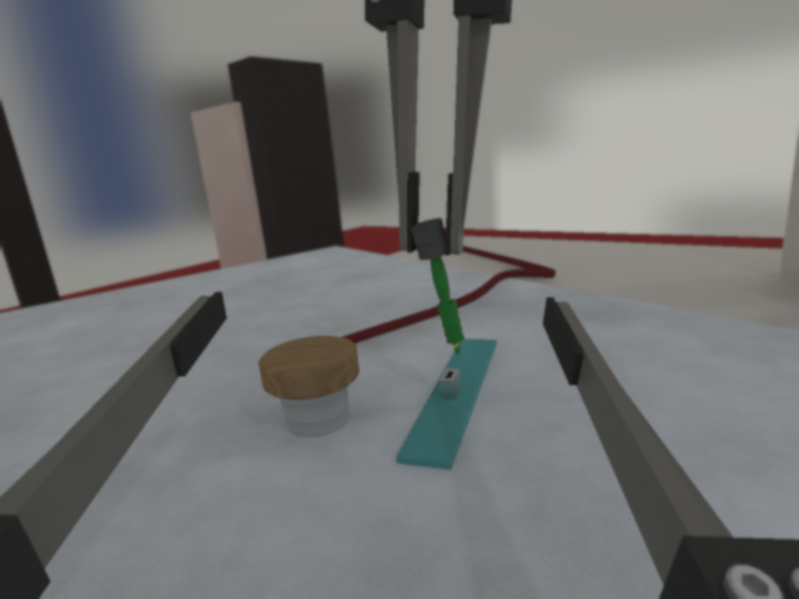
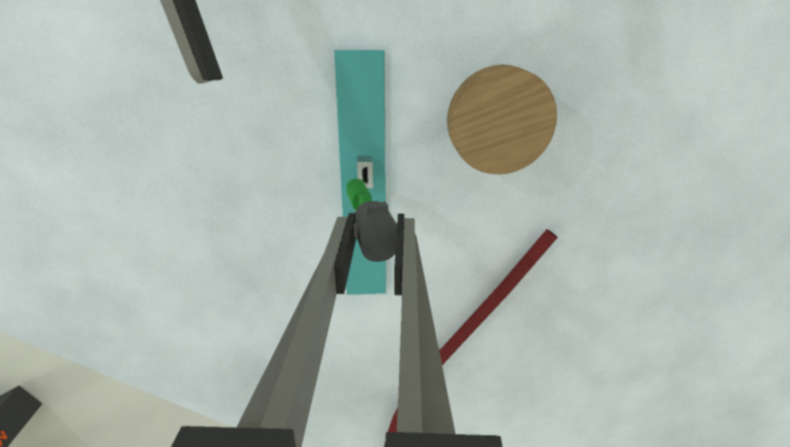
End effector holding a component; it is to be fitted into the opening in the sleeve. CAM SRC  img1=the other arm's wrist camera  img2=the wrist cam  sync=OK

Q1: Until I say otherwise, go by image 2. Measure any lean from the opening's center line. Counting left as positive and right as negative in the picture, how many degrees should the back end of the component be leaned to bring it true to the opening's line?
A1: 9°
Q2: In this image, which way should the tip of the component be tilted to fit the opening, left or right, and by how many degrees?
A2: Right, 9 degrees
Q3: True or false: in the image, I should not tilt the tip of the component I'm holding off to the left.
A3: True
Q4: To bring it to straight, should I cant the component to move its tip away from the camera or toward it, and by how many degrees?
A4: Tip toward the camera, 4°
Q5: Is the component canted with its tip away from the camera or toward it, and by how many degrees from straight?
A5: Tip away from the camera, 4°
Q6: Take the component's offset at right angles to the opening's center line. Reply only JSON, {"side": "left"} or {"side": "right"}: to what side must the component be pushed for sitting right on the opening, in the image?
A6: {"side": "right"}
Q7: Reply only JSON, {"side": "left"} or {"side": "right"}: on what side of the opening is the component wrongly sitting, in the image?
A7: {"side": "left"}
